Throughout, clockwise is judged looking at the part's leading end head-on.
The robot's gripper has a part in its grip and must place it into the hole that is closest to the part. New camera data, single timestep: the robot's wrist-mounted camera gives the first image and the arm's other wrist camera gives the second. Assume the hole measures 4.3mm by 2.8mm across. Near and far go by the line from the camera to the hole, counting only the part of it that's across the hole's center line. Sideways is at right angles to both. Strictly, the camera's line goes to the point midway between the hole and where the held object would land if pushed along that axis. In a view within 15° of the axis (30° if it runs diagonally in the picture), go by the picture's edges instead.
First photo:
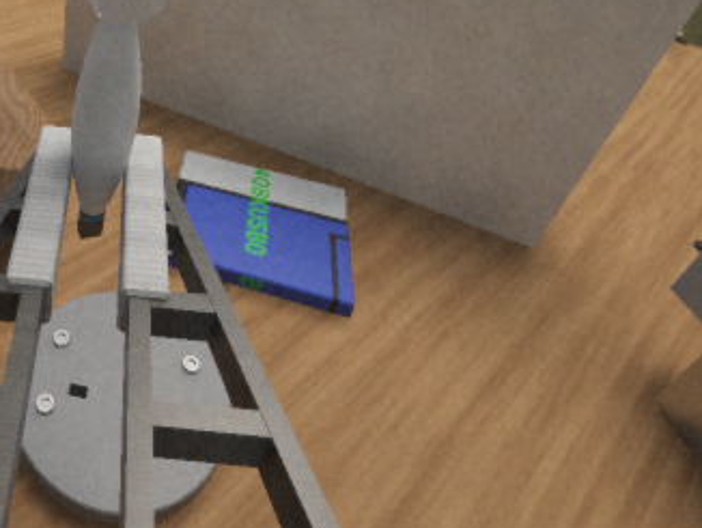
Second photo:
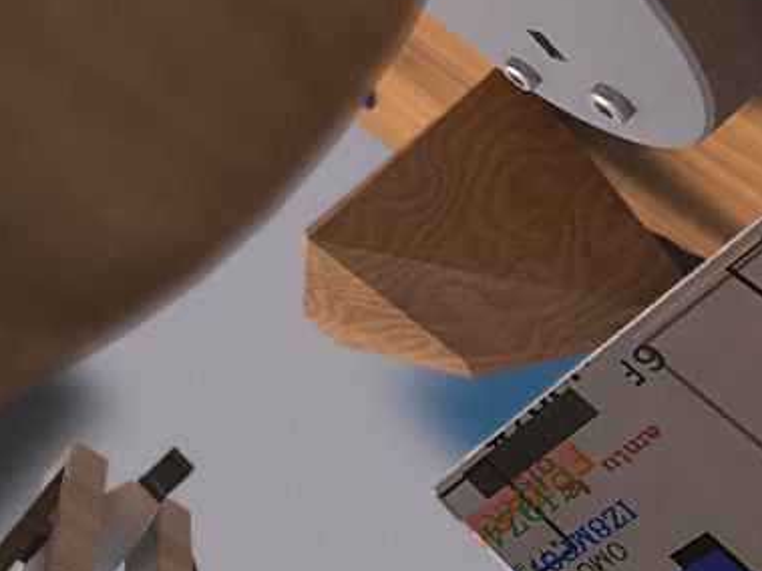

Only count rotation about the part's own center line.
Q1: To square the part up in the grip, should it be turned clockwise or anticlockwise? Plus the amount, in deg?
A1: 22.1 degrees anticlockwise
